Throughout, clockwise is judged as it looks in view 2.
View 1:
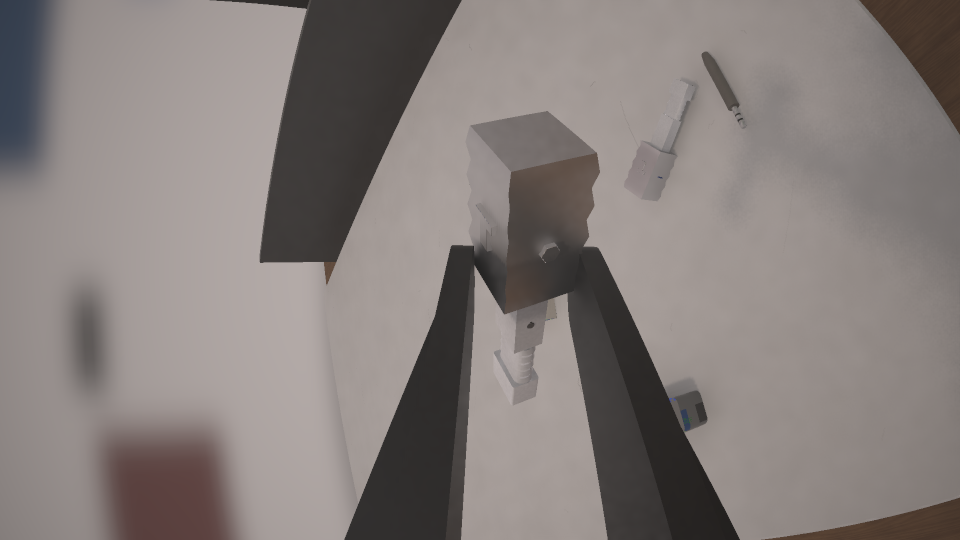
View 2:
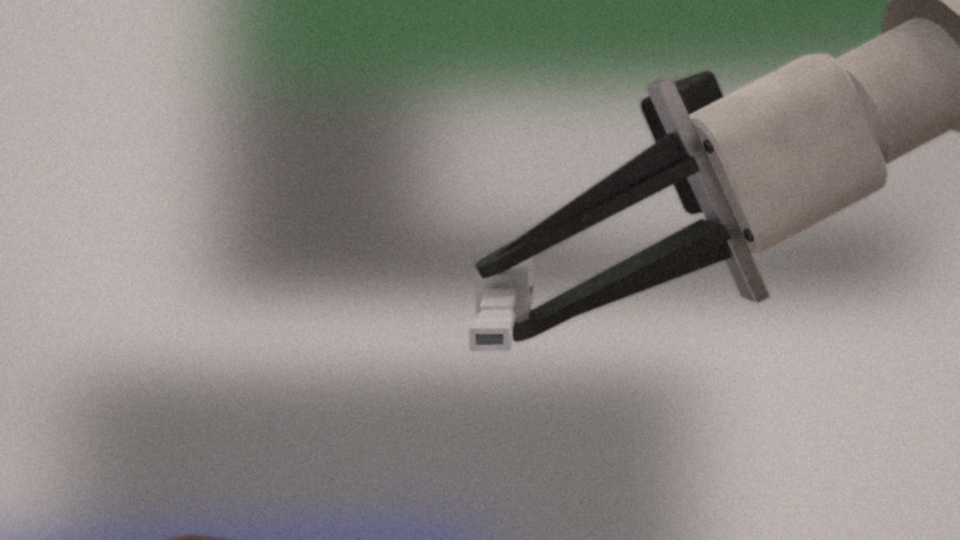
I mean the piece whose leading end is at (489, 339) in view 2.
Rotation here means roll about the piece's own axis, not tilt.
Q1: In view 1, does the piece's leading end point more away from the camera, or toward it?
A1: away
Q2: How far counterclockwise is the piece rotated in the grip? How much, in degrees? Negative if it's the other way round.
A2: -24
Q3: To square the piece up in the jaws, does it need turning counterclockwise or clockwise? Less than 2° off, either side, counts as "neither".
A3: counterclockwise
